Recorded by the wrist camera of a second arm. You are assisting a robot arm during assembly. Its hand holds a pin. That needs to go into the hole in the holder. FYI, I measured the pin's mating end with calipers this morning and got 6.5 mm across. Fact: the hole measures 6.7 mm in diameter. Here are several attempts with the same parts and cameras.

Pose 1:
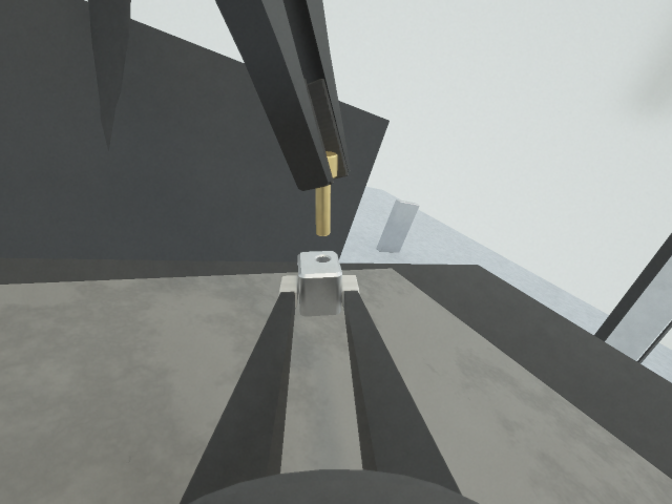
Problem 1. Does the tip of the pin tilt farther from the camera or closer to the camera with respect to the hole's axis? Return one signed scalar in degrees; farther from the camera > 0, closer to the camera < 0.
0

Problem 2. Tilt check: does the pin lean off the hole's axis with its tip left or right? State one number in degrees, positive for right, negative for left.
0
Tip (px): (322, 233)
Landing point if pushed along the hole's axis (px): (322, 258)
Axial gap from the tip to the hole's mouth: 1.3 cm

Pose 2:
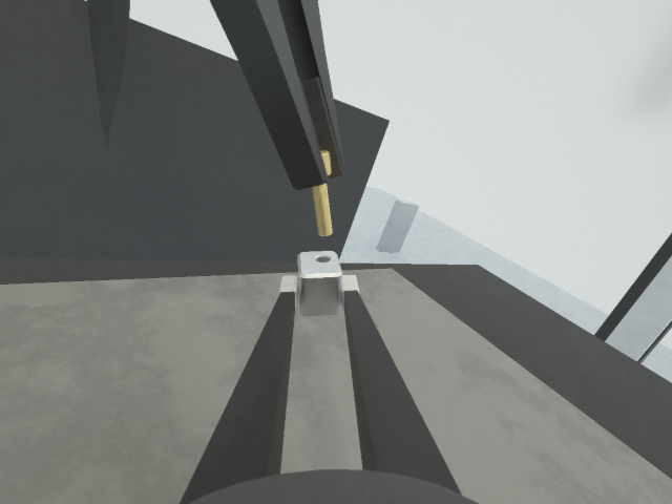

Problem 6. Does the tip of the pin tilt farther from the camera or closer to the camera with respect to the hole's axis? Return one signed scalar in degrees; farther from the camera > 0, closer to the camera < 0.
-2

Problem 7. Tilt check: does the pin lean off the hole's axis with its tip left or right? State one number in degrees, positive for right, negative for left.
+7
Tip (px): (325, 233)
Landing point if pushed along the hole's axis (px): (325, 259)
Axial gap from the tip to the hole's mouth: 1.3 cm

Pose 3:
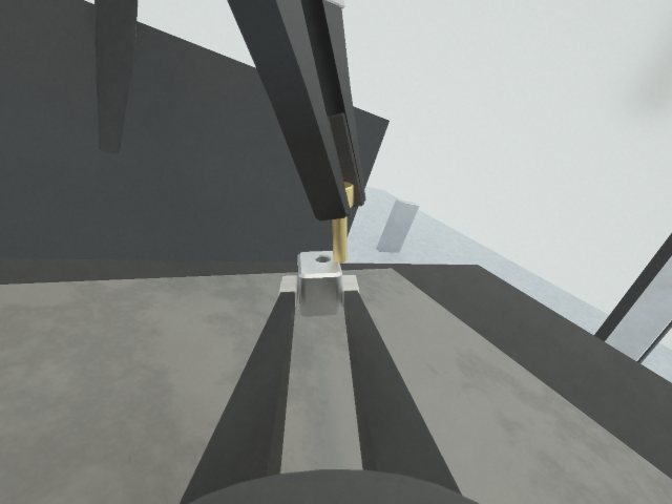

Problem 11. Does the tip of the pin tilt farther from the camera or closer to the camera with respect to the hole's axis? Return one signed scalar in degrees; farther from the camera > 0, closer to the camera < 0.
0

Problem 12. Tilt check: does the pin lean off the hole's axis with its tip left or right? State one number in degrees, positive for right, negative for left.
+2
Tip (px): (340, 259)
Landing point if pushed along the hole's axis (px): (340, 261)
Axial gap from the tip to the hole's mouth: 0.1 cm

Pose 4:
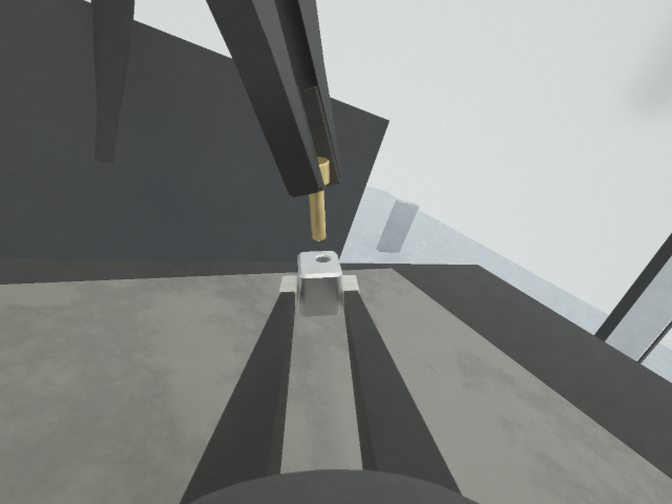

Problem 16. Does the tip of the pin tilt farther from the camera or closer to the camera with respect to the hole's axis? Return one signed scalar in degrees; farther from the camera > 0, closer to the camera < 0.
+5

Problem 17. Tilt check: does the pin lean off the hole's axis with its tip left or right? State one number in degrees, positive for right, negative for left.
+3
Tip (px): (318, 237)
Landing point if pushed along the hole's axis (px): (319, 258)
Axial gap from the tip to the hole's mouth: 1.1 cm

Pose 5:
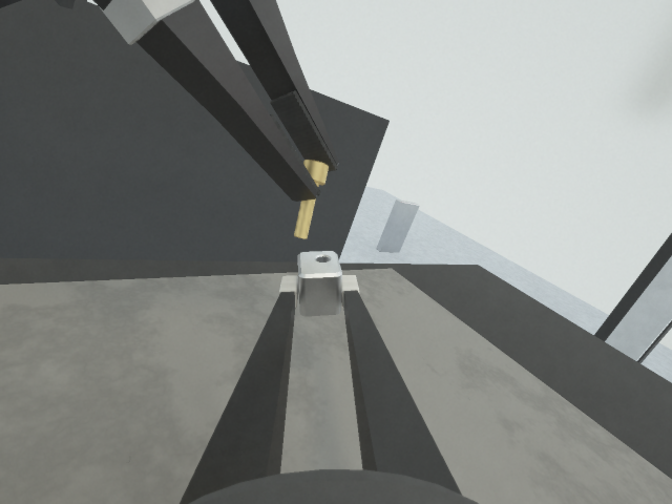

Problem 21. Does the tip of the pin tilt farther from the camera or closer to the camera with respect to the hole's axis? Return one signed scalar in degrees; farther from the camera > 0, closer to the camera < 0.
-23

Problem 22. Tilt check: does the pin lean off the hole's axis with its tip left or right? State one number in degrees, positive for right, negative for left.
-13
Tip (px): (300, 237)
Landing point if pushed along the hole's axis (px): (300, 254)
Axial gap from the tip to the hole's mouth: 0.9 cm

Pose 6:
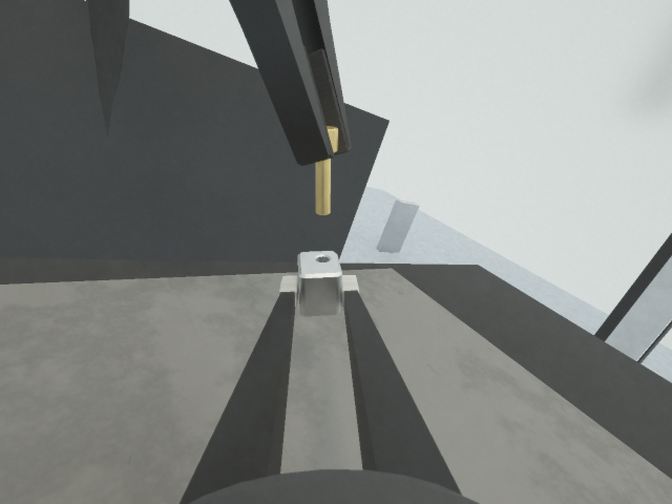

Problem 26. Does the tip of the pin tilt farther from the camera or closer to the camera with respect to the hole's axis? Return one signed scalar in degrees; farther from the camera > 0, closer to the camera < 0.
0

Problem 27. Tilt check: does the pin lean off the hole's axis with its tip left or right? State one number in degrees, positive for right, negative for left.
0
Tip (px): (322, 213)
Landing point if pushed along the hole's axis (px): (322, 258)
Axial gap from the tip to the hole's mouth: 2.3 cm
